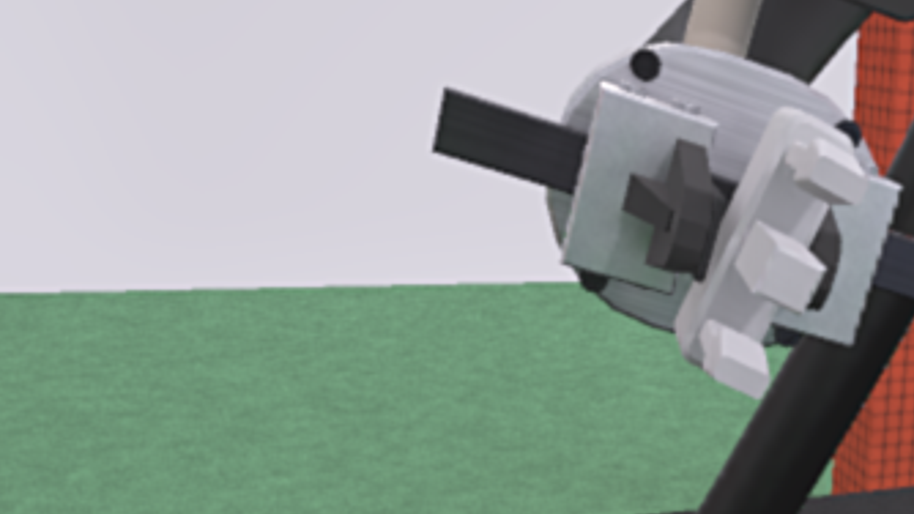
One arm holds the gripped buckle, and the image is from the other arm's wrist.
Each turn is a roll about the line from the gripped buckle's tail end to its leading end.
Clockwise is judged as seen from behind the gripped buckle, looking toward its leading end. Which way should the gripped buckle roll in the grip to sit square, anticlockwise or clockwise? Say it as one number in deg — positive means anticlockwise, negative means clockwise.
-10.1
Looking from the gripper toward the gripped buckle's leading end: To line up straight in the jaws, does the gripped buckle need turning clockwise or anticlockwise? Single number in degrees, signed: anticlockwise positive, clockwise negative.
-10.1
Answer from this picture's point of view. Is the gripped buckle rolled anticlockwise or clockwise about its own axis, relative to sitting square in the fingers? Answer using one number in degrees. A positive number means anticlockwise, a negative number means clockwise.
-10.1
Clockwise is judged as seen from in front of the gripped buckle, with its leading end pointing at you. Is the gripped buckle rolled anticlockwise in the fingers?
no
